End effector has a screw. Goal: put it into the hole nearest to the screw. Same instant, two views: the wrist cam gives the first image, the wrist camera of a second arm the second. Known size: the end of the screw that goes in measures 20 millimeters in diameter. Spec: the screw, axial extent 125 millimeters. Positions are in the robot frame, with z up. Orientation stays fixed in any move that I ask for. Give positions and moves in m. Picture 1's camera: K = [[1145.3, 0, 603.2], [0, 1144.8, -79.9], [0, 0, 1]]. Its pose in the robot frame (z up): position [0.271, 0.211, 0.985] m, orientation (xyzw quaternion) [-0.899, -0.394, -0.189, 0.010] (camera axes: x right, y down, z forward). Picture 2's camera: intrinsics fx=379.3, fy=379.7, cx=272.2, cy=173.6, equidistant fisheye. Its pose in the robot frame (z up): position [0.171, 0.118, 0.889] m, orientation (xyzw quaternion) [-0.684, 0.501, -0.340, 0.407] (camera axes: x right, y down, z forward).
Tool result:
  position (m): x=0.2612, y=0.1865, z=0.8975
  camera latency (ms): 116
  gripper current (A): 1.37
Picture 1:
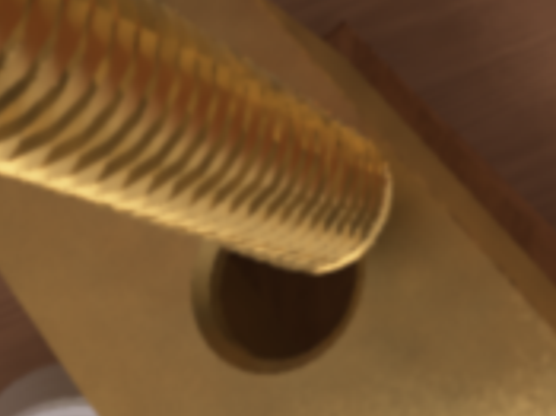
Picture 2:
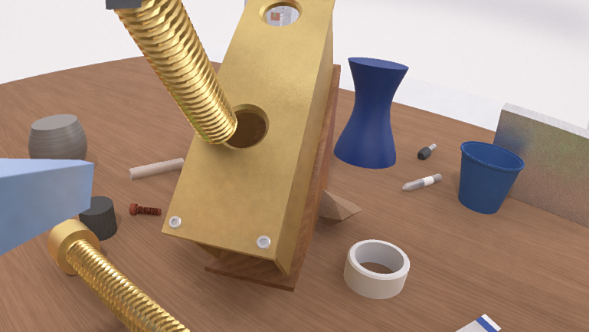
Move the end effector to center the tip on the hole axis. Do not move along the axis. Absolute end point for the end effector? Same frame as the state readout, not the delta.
x=0.2631, y=0.1749, z=0.8992

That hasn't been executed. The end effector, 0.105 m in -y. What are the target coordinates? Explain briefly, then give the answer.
Now at x=0.2612, y=0.1865, z=0.8975
Move by x=0.0000, y=-0.1050, z=0.0000
x: 0.2612 + 0.0000 = 0.2612
y: 0.1865 - 0.1050 = 0.0815
z: 0.8975 + 0.0000 = 0.8975
So: x=0.2612, y=0.0815, z=0.8975

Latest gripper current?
1.37 A
